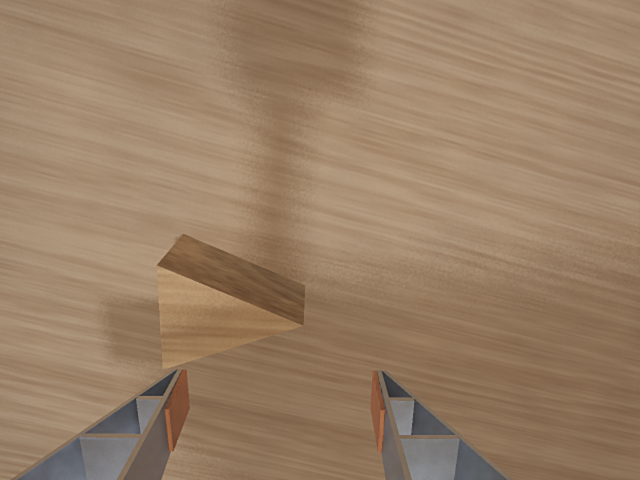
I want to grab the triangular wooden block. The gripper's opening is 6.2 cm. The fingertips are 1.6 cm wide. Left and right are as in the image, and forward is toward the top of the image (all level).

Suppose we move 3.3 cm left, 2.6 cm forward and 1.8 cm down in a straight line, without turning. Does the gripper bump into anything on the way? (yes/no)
no
